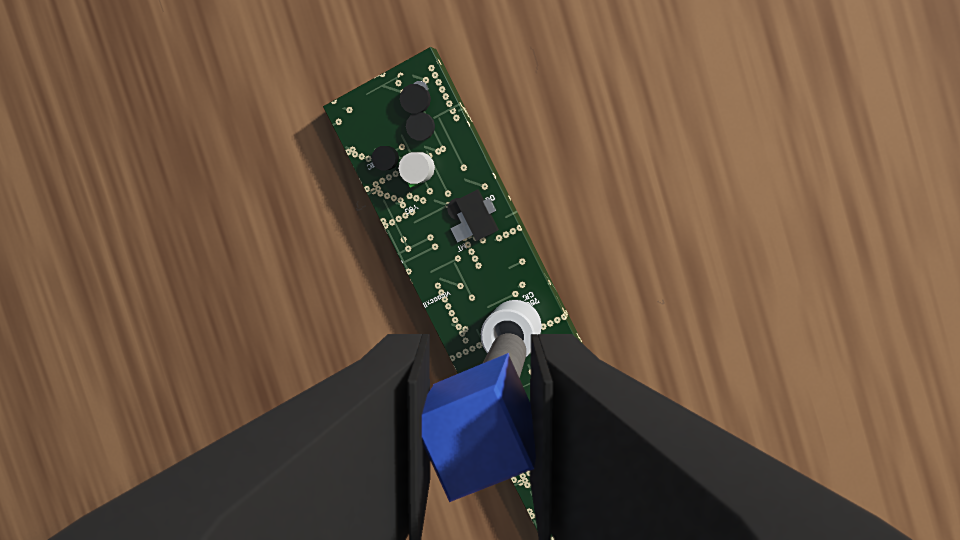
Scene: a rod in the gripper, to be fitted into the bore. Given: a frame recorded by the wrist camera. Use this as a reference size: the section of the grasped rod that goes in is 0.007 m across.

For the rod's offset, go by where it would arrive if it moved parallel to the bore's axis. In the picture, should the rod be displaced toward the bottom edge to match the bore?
Yes
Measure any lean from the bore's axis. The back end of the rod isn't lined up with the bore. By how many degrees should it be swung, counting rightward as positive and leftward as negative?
-3°
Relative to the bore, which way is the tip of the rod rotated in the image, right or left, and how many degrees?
Left, 3 degrees
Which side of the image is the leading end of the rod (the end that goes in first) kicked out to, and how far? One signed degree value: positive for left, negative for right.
3°
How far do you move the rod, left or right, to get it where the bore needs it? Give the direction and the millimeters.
3.1 mm left
